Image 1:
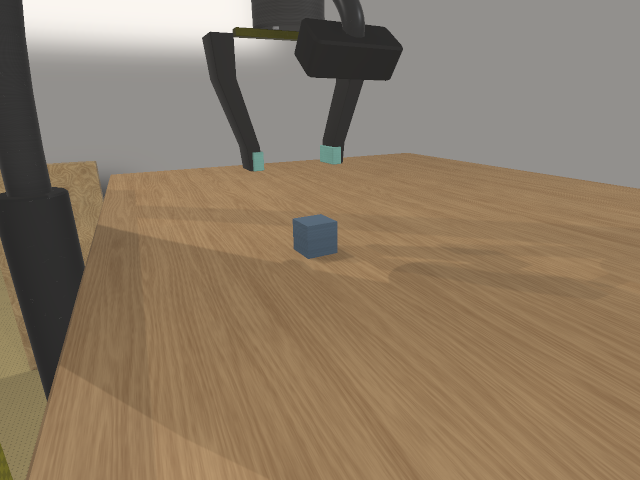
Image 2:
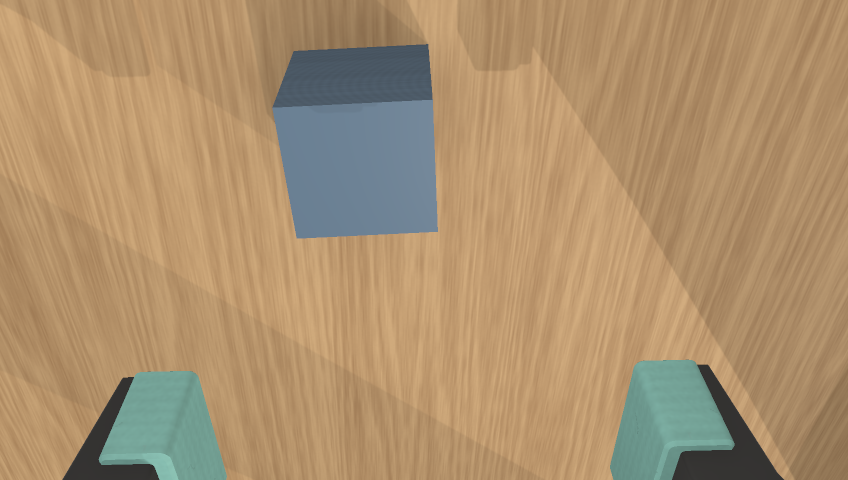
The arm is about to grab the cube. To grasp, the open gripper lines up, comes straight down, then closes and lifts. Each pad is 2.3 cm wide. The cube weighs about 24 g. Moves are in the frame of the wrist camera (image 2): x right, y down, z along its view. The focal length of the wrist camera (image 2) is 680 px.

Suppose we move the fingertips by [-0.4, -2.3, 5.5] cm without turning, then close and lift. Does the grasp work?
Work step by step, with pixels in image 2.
Open fingertips: [270, 268] and [539, 263]
Their height above the table: 1.9 cm
Way in: clear.
Between the pads: nothing. They close 0.4 cm to the side of it.
Answer: No.

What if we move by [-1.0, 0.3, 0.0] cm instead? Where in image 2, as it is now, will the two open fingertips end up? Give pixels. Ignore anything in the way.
[150, 446] and [557, 436]

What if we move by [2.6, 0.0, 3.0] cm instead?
[389, 386] and [706, 379]

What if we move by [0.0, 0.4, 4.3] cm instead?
[274, 392] and [564, 385]
